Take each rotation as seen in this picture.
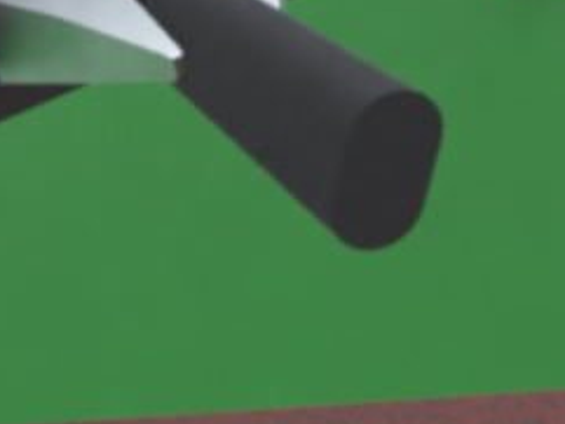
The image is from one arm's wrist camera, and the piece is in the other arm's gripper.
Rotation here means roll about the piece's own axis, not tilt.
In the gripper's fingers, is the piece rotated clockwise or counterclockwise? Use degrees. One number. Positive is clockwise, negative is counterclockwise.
+26
